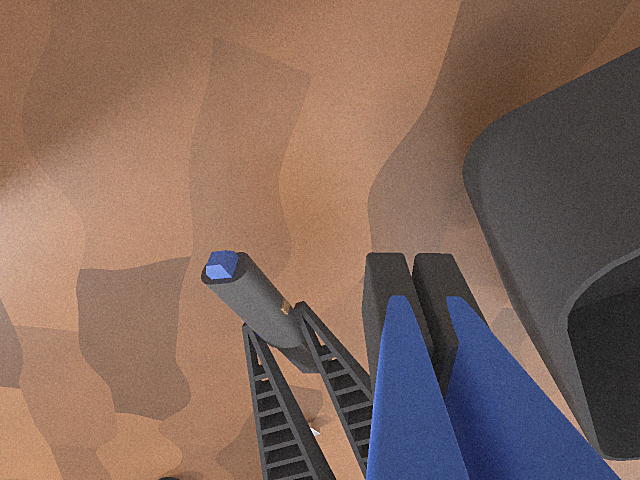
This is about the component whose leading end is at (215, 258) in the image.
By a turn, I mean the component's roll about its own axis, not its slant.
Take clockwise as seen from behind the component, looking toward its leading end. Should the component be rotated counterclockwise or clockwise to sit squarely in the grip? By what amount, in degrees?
Clockwise, 17°
